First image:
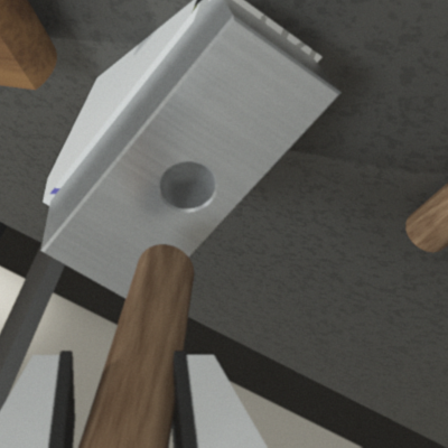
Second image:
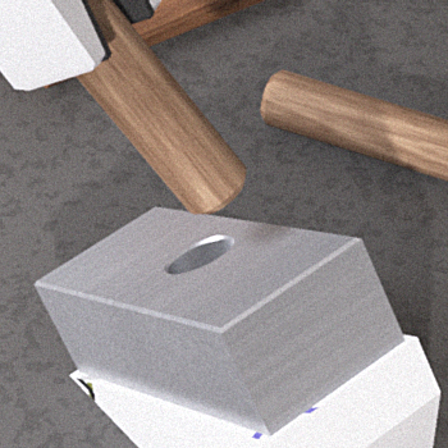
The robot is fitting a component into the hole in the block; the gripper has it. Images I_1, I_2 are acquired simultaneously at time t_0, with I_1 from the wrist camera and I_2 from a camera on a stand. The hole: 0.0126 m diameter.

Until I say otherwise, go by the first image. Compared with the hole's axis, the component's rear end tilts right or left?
left
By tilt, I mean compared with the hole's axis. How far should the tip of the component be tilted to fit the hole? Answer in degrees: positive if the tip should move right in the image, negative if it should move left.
-10°
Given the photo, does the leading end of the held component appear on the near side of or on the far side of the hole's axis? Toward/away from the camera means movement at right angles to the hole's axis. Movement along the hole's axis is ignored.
far side
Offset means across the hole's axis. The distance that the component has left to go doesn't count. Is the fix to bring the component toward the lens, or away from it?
Toward the lens, 11.6 mm.
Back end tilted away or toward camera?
toward
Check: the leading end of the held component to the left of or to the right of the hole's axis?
left
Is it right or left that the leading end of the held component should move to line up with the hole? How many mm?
right, 7.1 mm
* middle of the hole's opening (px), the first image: (187, 187)
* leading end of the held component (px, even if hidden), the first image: (166, 266)
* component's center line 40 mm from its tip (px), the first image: (132, 411)
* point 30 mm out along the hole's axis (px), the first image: (204, 282)
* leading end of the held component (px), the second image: (222, 195)
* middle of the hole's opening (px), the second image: (199, 254)
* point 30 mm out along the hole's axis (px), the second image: (128, 104)
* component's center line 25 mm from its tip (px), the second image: (132, 85)
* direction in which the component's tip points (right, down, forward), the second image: [0.56, 0.68, 0.47]
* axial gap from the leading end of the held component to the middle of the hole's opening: 11.5 mm
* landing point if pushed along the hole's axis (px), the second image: (249, 253)
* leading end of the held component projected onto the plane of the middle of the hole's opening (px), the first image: (163, 232)
